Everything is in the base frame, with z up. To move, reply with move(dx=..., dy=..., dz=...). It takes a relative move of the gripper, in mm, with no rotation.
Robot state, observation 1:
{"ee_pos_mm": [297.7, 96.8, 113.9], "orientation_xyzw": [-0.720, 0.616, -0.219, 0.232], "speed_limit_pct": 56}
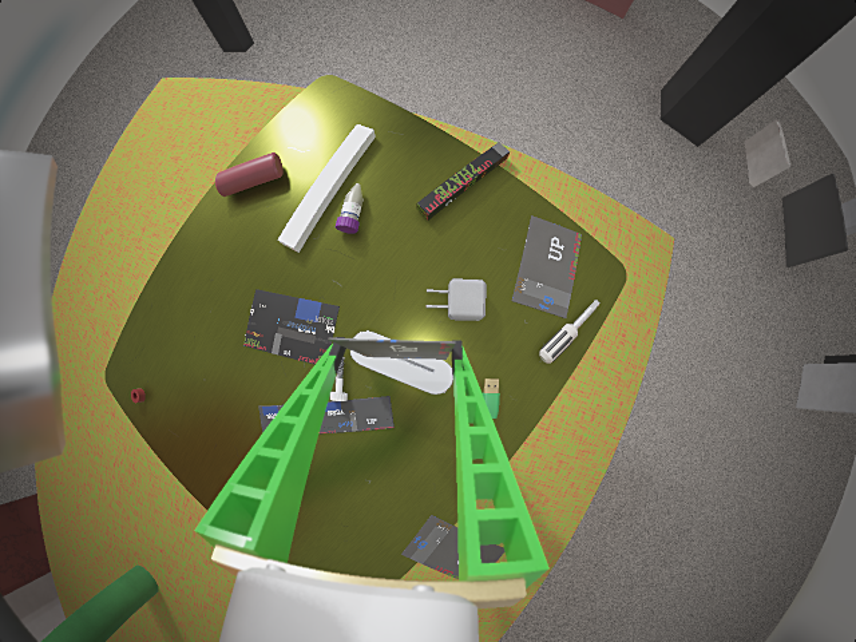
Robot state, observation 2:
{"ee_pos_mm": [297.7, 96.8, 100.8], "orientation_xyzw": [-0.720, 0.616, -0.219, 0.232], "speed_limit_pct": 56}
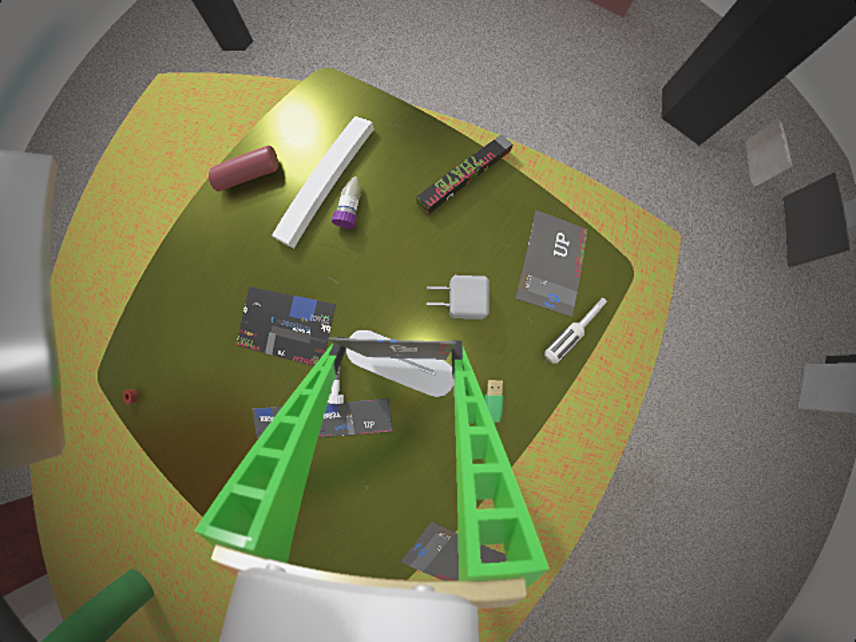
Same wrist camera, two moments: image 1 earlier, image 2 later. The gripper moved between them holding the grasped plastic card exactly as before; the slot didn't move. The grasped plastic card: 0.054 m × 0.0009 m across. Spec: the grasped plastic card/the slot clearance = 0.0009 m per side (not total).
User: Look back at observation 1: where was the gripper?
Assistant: [297.7, 96.8, 113.9]
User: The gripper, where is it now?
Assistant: [297.7, 96.8, 100.8]
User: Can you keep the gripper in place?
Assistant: move(dx=0.0, dy=0.0, dz=0.0)
